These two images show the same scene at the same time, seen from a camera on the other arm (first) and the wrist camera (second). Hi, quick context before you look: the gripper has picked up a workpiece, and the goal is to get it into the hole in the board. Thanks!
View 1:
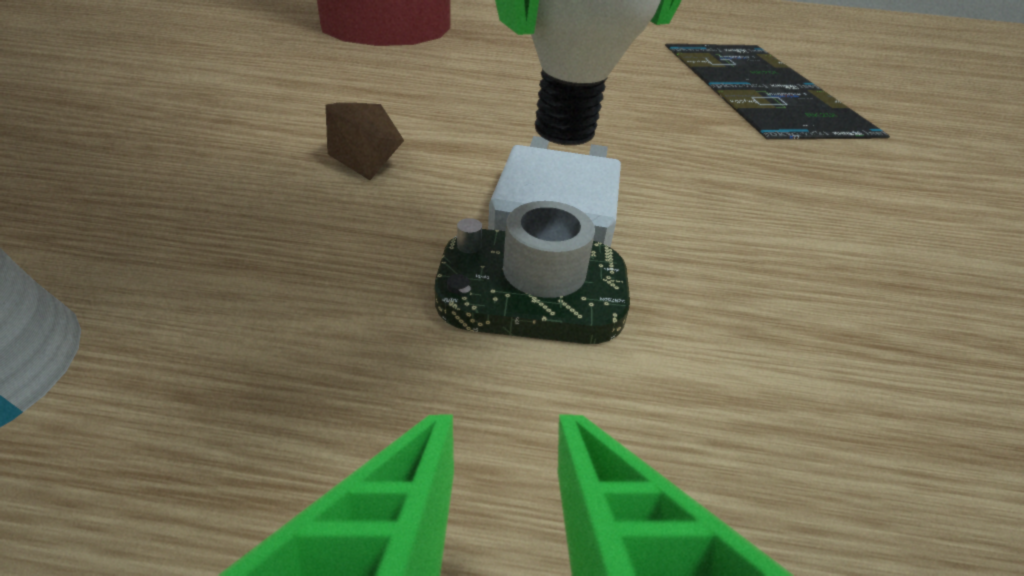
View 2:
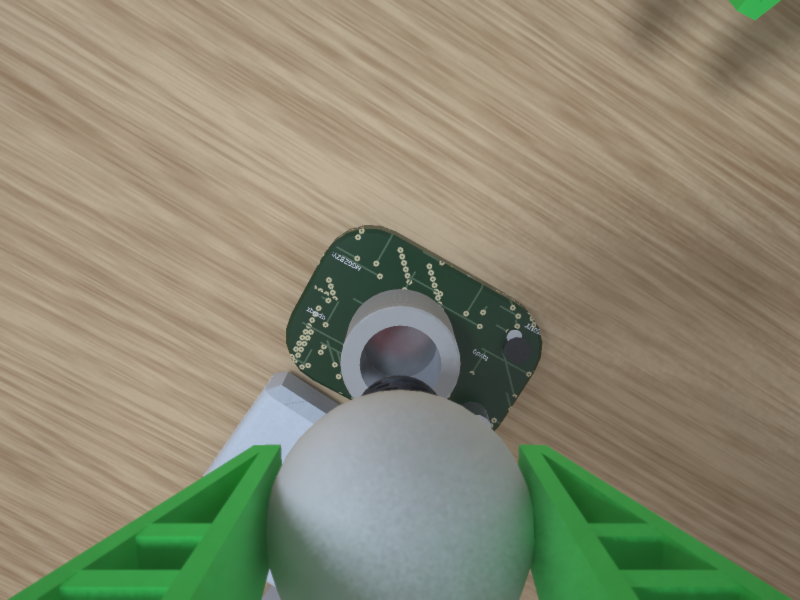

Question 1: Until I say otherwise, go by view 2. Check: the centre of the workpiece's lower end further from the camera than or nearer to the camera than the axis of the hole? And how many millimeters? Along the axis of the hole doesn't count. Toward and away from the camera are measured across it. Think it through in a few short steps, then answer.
View 2: leading end at (399, 417), hole at (400, 364)
View 1: leading end at (564, 131), hole at (550, 223)
Let g be the gap along the axis, d the offset away from view 2's camera, and s the offset to the right in view 2
s ≈ -0.2 mm
In view 2 it looks 7.9 mm out along the axis: 0.33 g + 0.95 d = 7.9
In view 1 it looks 20.7 mm out along the axis: 0.83 g + 0.47 d - 0.29 s = 20.7
Solving: g = 25.1 mm, d = -0.4 mm
Answer: 0.4 mm nearer
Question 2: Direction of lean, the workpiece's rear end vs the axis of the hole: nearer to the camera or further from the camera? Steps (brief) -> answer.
If it were straight, the workpiece would be seen about 24° from end-on
It's seen about 21° from end-on
Its rear end leans 24 - 21 = 3° nearer to the camera, so its leading end points further from the camera
Answer: Nearer
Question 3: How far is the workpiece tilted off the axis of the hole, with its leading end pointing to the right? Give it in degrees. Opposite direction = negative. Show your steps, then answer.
Leading end at (399, 417)
30 mm back along its center line: (399, 520)
If it were straight, that would be at (399, 535)
The difference has a component of 0.8 px to the right
At about 9.62 px/mm, that's 0.8 / 9.62 = 0.1 mm
Its rear end leans asin(0.1 / 30) = 0° that way
Answer: 0
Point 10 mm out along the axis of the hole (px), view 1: (555, 189)
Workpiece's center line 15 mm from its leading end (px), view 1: (575, 63)
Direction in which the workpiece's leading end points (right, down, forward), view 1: [-0.08, 0.72, 0.69]
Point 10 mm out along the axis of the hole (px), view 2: (400, 383)
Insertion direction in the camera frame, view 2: [0.00, -0.23, 0.97]
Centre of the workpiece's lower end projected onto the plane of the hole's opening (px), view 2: (399, 363)
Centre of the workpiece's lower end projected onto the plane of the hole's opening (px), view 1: (551, 224)
